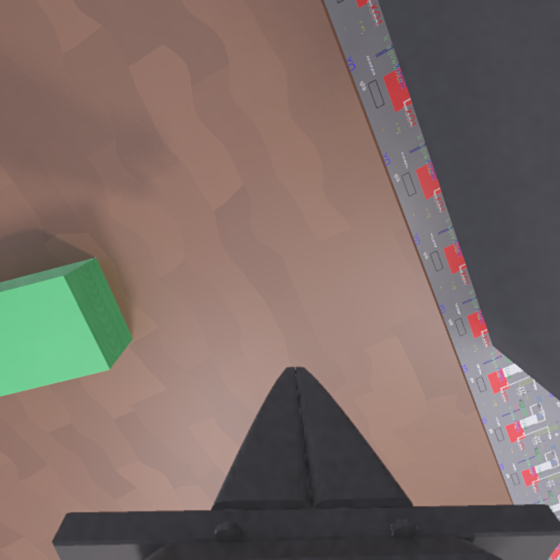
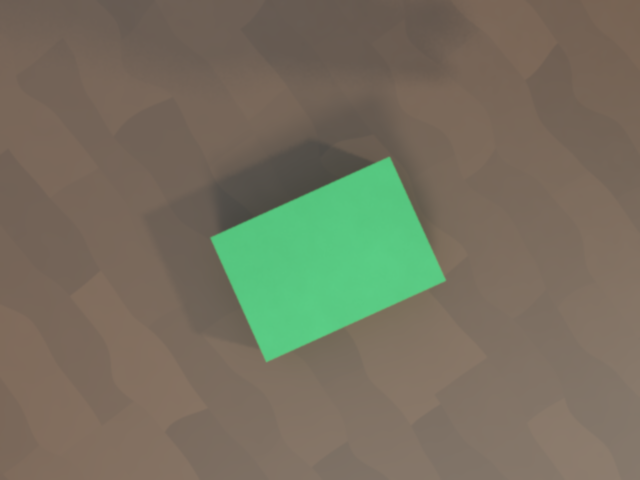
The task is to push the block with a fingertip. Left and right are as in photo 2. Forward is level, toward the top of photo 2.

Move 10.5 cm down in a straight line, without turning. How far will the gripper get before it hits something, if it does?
About 9.5 cm
